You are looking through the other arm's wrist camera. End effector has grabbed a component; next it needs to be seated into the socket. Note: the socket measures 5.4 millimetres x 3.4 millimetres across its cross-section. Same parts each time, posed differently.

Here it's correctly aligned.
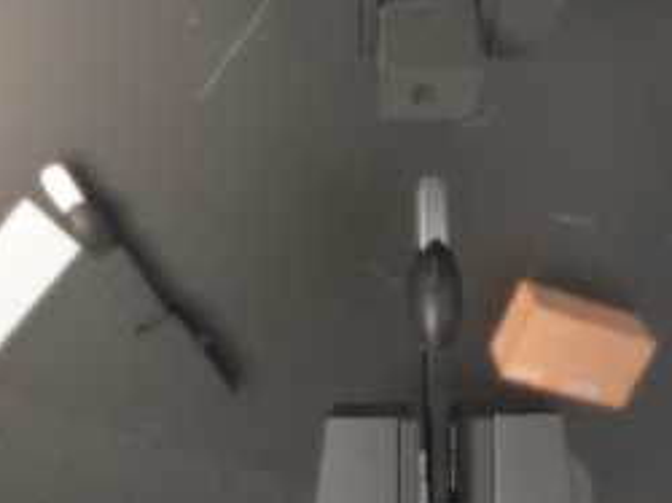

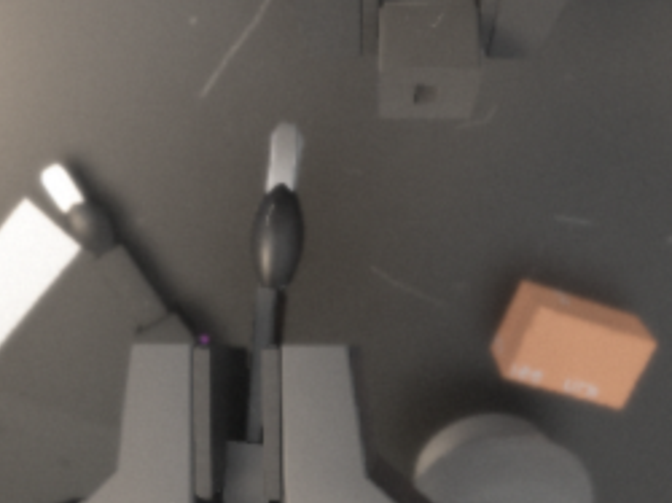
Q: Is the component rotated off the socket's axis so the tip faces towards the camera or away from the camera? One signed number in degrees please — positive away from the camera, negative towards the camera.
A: -7

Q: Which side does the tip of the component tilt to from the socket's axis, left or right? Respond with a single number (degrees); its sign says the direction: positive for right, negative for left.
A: 5

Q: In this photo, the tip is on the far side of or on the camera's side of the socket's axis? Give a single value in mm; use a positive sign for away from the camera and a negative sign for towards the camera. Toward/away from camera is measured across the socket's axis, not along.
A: 1

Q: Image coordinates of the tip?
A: (289, 127)

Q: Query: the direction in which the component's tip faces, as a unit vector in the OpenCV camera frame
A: [0.08, -0.97, 0.22]

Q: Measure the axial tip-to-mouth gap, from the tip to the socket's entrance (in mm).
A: 4 mm
